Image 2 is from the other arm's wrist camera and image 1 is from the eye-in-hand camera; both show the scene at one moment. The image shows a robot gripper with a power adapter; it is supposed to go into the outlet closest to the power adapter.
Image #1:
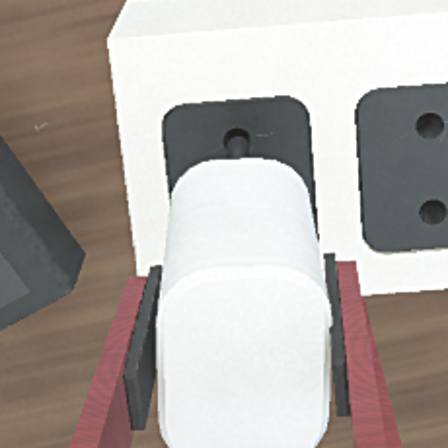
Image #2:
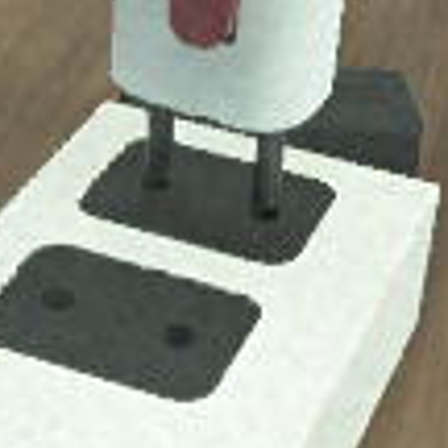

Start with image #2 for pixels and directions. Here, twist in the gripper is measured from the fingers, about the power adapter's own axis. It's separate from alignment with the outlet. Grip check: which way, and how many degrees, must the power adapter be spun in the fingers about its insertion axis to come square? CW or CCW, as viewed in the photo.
CCW 5.7°
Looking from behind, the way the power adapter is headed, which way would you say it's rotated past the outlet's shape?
Clockwise.
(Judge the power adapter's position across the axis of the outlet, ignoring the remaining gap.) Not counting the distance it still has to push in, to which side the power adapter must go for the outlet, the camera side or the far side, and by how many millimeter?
To the camera side, 1 mm.
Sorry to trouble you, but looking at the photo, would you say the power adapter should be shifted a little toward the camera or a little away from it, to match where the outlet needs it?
toward
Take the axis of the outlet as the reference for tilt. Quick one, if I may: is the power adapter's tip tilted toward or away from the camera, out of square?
Away
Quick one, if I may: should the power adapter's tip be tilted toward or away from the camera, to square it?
Toward
